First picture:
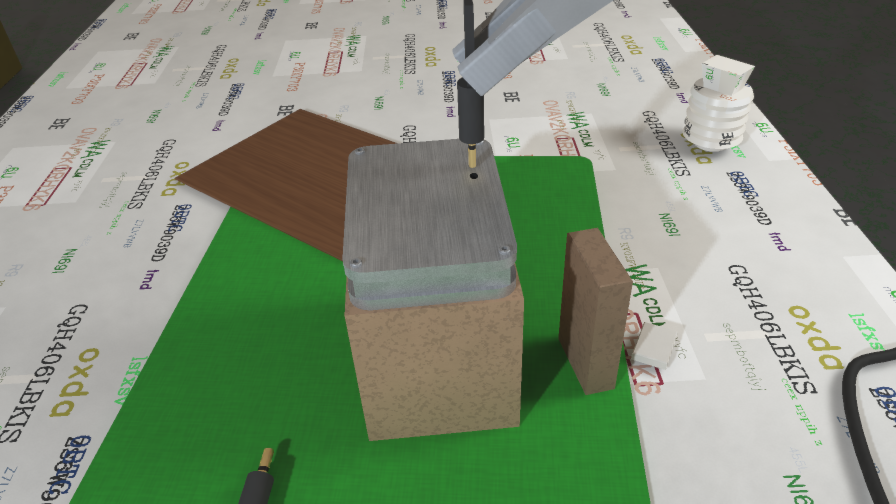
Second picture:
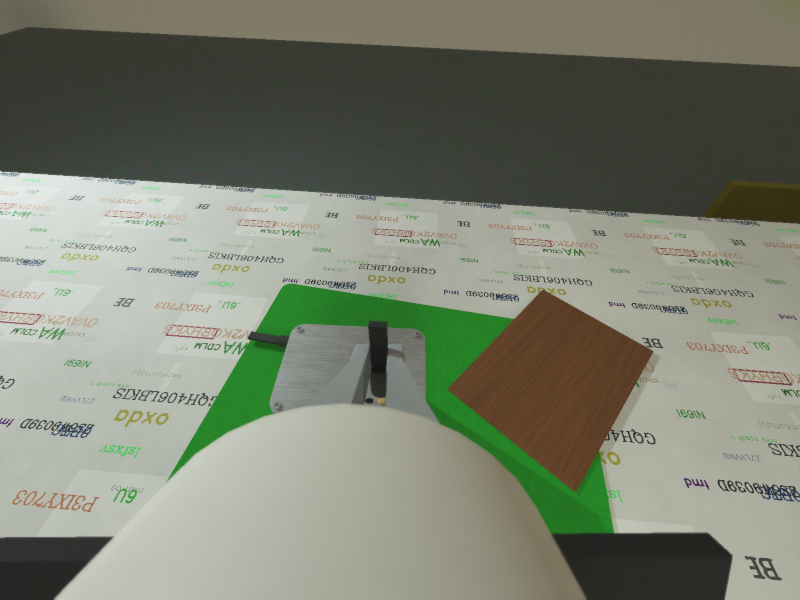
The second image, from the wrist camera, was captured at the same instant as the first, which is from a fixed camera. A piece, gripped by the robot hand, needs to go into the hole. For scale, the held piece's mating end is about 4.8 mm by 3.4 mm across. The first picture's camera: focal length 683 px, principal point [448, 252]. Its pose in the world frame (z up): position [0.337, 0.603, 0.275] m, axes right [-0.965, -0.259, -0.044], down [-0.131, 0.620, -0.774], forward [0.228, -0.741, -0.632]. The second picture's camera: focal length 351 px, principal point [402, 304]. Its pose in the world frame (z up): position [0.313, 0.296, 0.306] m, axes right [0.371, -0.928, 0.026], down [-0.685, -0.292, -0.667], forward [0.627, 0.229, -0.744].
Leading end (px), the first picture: [472, 165]
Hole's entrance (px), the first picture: [473, 175]
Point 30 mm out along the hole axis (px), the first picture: [472, 116]
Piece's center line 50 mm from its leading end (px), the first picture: [469, 62]
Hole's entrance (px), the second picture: [369, 400]
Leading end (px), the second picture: [381, 400]
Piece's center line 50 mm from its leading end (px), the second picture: [379, 355]
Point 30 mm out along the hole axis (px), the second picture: [367, 375]
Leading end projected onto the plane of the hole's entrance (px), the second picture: [381, 401]
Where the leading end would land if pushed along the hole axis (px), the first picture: [472, 167]
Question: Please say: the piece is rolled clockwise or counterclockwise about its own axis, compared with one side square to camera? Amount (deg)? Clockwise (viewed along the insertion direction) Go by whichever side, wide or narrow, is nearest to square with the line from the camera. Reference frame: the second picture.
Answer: Can't tell exactly from this view: probably between 29.0° clockwise and 4.0° counterclockwise. A closer look or another angle would help.
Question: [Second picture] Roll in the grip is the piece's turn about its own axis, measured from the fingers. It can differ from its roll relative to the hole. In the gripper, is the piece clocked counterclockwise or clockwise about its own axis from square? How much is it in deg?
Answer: Can't tell exactly from this view: probably between 12.0° clockwise and 19.0° counterclockwise. I'd look again from closer, or from another side.
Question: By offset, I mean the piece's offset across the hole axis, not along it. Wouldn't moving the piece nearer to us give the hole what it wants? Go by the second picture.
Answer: No
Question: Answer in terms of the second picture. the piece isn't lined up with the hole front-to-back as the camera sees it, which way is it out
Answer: forward, toward the camera
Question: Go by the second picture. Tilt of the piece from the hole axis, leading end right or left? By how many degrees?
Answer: Right, 0.3°
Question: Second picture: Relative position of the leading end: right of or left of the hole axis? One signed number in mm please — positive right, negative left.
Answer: 7
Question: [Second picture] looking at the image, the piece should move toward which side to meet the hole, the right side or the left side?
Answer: the left side
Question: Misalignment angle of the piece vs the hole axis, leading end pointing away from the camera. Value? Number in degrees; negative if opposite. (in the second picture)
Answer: 0.0
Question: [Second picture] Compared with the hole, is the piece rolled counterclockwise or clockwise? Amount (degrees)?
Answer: Unclear from this view: somewhere between 9.0° clockwise and 21.0° counterclockwise. I'd look again from closer, or from another side.
